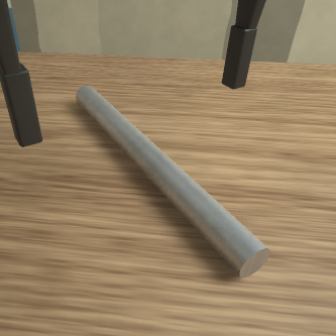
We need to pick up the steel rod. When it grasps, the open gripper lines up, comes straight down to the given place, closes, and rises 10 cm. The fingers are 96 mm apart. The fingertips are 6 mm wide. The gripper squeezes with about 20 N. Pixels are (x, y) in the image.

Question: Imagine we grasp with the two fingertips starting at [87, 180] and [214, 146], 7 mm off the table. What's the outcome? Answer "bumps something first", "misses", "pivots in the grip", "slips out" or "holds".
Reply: holds
